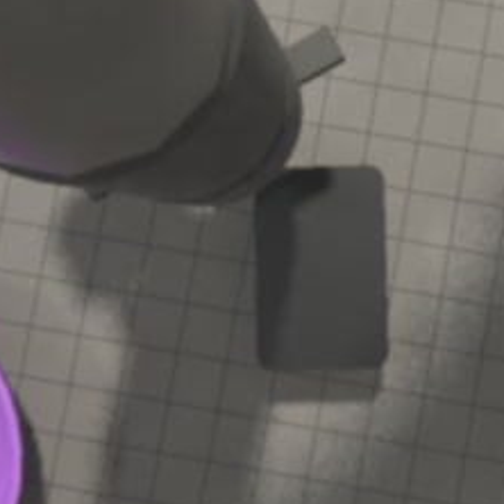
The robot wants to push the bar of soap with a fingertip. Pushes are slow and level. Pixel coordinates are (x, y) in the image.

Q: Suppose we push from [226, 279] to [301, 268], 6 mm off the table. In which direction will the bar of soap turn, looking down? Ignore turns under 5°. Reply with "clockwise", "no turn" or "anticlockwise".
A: no turn
